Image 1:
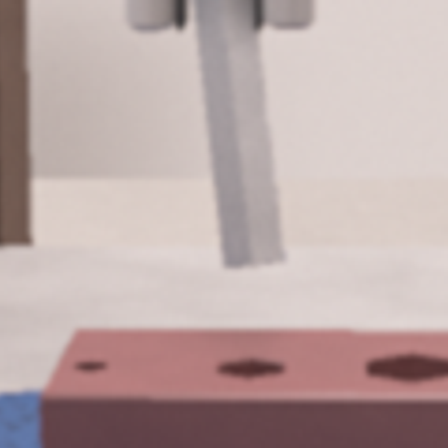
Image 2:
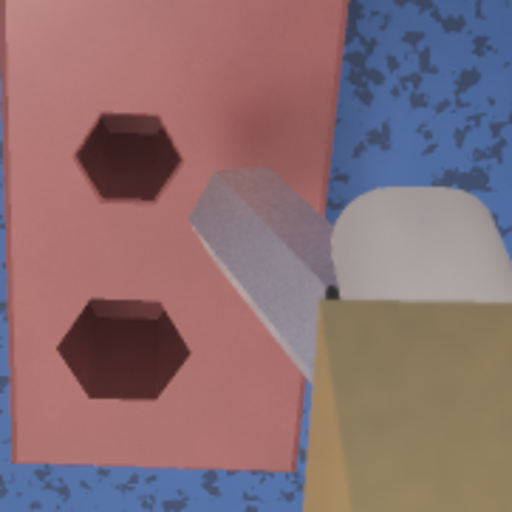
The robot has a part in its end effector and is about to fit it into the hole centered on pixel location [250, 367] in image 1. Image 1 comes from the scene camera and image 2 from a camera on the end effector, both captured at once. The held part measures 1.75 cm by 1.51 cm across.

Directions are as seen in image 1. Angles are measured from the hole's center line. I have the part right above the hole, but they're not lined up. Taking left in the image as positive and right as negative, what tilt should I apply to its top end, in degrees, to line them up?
-6°

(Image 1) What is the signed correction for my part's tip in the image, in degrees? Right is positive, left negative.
-6°

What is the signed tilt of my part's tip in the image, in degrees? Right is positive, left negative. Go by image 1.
6°

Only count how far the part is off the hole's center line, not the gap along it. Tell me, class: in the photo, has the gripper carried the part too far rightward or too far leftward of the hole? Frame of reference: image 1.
It has carried it too far rightward.

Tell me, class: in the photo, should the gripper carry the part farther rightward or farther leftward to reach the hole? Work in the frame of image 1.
It should carry it farther leftward.

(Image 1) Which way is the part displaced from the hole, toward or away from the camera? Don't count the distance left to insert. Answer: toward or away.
away

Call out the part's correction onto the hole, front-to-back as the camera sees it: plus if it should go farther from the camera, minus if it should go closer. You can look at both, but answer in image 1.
-18.4 mm

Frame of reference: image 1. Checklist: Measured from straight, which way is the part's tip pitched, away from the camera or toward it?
The tip is pitched 15° toward the camera.

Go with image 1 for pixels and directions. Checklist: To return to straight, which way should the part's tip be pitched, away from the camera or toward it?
The tip should be pitched 15° away from the camera.
